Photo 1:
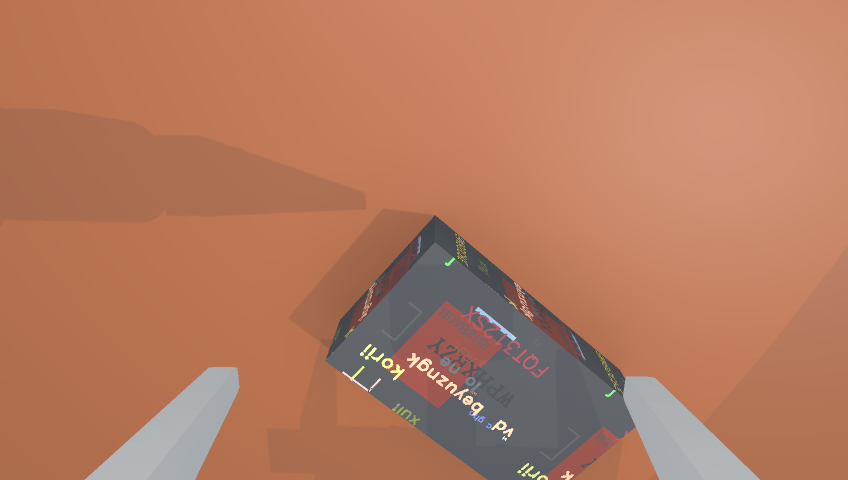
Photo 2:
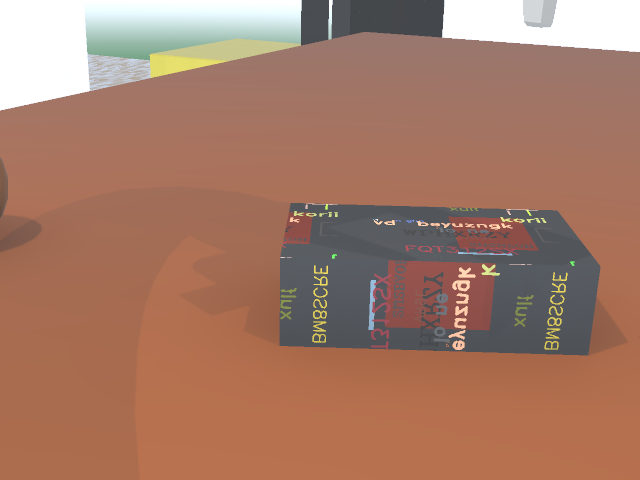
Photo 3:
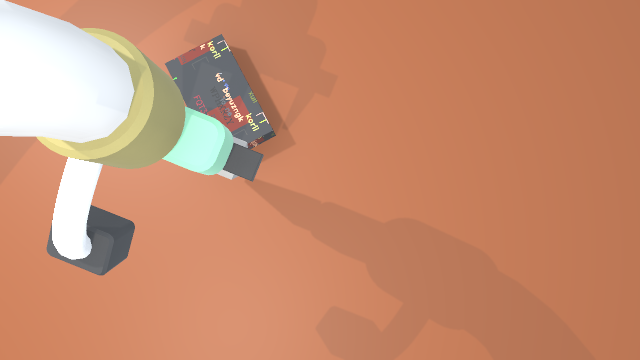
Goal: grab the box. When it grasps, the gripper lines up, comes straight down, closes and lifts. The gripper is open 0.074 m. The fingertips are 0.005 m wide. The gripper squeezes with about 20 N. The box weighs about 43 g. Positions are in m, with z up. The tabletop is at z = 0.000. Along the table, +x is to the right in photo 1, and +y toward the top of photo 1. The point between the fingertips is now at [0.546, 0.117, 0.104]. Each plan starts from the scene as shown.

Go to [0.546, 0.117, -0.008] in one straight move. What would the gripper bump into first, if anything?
The table

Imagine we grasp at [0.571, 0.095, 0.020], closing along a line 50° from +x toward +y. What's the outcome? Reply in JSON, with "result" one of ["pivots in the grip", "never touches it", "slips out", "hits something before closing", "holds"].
{"result": "hits something before closing"}

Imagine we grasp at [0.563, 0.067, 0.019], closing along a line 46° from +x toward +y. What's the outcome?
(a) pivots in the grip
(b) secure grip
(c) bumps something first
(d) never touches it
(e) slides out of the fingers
b

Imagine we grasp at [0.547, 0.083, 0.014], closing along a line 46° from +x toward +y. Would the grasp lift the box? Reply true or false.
true

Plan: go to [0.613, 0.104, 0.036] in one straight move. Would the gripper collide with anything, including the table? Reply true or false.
false

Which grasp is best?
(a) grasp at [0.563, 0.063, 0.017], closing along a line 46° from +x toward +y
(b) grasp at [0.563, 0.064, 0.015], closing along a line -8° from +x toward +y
(a)

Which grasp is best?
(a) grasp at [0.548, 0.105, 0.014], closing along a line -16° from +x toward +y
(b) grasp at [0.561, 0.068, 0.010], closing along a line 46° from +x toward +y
(b)

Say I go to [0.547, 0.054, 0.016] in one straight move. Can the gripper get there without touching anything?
No

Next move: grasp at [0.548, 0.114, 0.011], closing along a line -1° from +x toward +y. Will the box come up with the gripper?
No

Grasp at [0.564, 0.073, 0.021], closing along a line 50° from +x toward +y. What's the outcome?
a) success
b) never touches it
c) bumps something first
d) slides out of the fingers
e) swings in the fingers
a

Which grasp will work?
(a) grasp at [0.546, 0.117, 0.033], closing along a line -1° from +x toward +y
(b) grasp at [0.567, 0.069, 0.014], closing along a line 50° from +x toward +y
(b)
